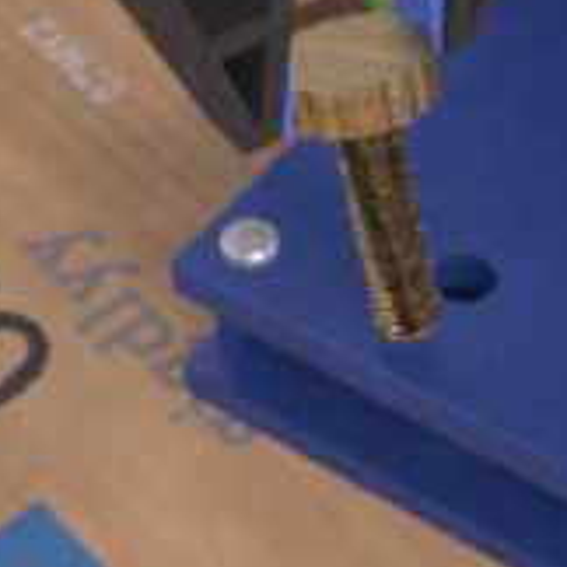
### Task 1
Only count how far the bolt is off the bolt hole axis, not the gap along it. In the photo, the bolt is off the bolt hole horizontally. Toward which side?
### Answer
The left side
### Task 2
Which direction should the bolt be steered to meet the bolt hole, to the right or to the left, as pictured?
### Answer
It should be steered to the right.
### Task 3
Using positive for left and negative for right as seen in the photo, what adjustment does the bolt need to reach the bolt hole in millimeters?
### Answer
-5 mm
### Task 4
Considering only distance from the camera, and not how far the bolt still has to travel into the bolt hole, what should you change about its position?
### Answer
Move it farther from the camera
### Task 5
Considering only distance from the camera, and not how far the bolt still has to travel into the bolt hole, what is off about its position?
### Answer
It is too close to the camera
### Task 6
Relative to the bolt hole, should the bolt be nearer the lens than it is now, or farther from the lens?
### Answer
Farther
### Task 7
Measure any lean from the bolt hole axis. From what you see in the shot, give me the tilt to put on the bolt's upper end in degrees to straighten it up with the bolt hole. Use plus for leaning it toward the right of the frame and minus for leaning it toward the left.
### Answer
12.5°
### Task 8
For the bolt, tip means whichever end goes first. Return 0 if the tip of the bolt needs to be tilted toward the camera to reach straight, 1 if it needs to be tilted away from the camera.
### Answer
1
